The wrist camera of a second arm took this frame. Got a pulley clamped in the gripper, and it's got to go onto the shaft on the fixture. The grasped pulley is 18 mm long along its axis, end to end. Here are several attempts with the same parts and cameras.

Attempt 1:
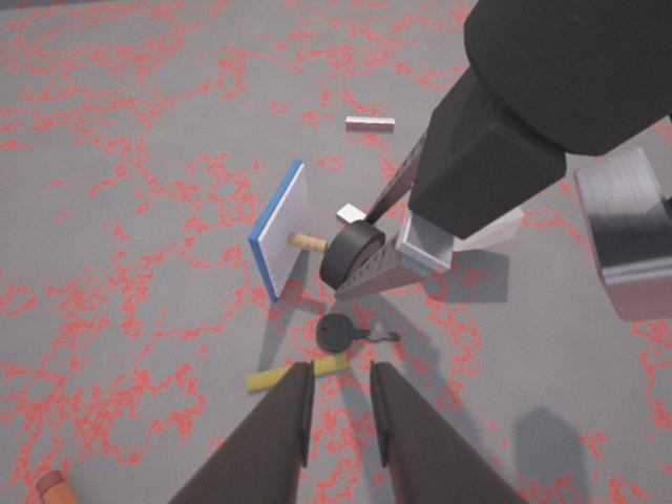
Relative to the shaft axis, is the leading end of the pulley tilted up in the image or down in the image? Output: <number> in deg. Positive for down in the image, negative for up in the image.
-18
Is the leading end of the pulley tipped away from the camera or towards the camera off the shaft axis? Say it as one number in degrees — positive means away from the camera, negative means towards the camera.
13
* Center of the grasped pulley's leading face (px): (342,250)
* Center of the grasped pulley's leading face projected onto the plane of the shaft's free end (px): (326,246)
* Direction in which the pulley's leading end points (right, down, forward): [-0.77, -0.53, 0.37]

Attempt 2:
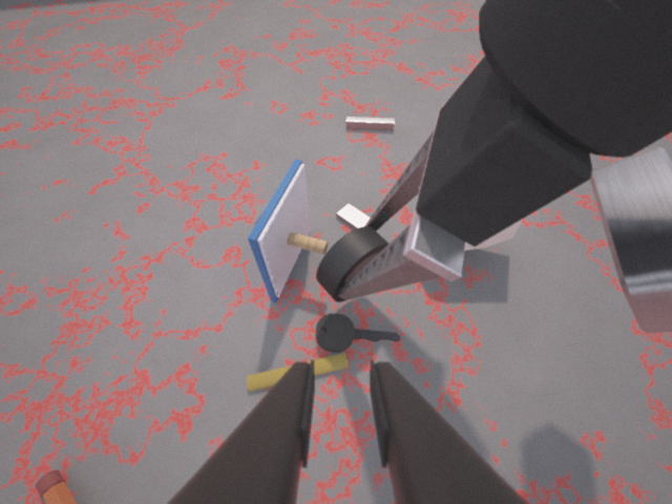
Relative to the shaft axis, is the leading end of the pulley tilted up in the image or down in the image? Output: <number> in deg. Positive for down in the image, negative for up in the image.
-28
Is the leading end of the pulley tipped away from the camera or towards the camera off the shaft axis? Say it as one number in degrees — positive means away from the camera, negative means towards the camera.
18
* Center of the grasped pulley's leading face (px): (345,255)
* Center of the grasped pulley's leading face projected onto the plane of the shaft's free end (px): (323,249)
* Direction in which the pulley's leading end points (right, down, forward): [-0.63, -0.65, 0.42]

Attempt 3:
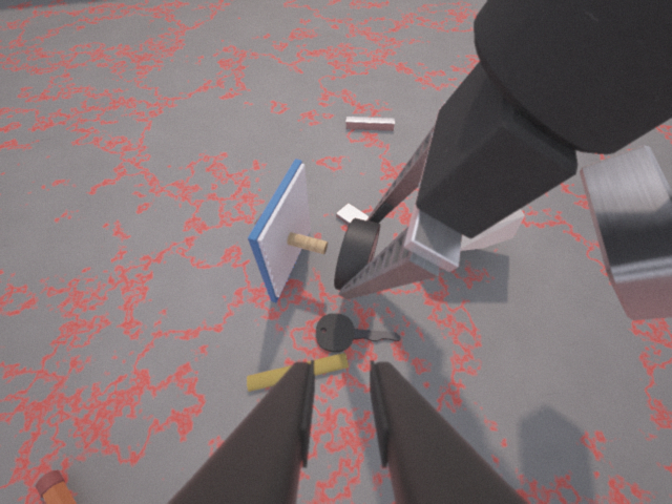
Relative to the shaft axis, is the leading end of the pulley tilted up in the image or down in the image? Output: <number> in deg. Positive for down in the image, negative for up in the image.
0
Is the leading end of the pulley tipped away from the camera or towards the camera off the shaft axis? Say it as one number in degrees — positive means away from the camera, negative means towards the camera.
0
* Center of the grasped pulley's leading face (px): (345,253)
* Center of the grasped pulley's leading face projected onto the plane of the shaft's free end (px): (325,248)
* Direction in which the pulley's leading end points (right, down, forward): [-0.95, -0.26, 0.17]

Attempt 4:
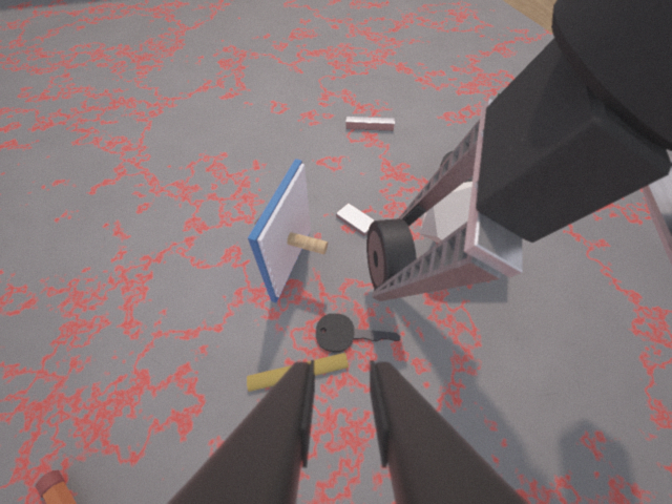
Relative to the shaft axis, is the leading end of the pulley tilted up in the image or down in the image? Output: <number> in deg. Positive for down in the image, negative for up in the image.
20
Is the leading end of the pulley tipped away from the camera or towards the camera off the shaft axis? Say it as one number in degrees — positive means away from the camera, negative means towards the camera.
-18
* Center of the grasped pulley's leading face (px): (375,259)
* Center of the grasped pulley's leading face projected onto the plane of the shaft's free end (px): (325,245)
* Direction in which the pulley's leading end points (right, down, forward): [-0.99, 0.10, -0.13]

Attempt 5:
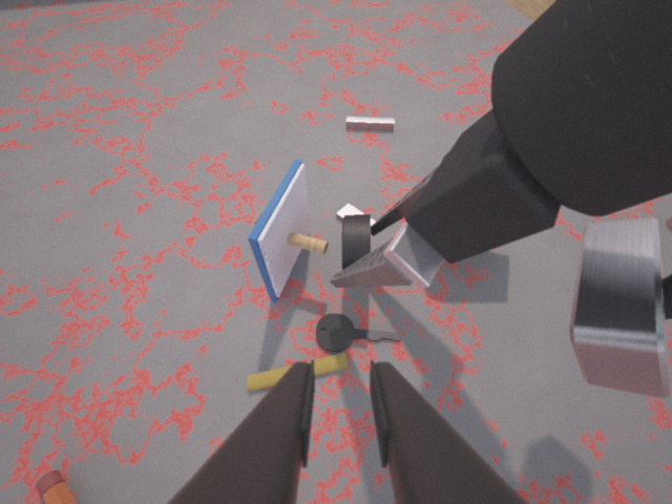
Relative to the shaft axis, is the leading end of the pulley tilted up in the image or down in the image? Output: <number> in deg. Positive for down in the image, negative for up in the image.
15
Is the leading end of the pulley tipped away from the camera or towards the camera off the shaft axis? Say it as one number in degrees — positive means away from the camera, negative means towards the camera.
-4
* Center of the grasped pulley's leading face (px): (344,250)
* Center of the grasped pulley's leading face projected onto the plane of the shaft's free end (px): (328,246)
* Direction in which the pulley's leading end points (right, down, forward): [-0.99, 0.00, 0.11]

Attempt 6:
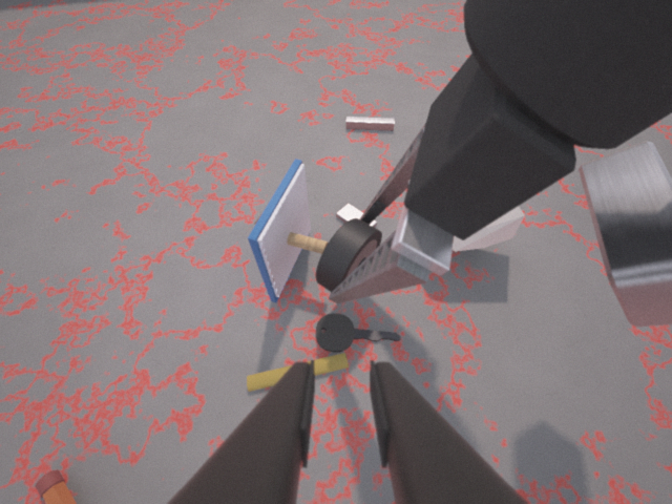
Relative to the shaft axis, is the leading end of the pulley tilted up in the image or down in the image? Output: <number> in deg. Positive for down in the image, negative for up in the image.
-15
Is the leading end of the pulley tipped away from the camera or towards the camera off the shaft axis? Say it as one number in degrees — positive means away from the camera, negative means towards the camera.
10
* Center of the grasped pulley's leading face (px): (338,251)
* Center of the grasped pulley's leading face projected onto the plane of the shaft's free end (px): (323,247)
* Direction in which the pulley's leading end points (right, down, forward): [-0.81, -0.49, 0.32]

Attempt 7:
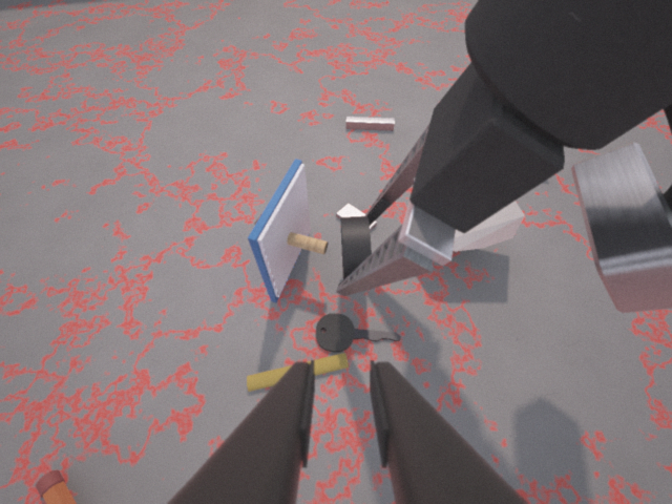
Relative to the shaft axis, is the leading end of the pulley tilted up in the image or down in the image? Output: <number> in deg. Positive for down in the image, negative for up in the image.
18
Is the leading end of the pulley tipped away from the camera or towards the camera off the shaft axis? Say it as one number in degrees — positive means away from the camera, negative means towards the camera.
-9
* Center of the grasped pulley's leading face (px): (342,253)
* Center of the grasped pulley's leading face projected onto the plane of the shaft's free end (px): (325,249)
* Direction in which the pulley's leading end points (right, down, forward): [-1.00, 0.05, 0.02]

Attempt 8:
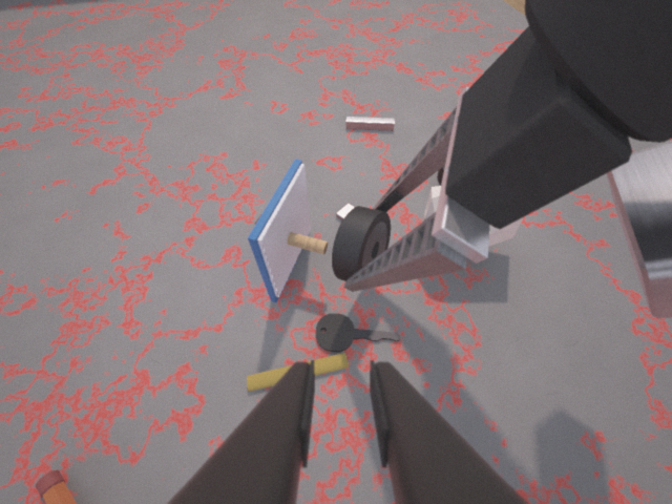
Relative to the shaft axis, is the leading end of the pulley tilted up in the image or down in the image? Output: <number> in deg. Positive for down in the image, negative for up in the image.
-2
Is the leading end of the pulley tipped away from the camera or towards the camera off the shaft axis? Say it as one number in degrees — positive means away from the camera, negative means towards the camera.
16
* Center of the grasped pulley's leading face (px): (350,243)
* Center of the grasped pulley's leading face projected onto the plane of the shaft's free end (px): (327,236)
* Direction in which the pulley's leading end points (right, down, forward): [-0.86, -0.27, 0.43]
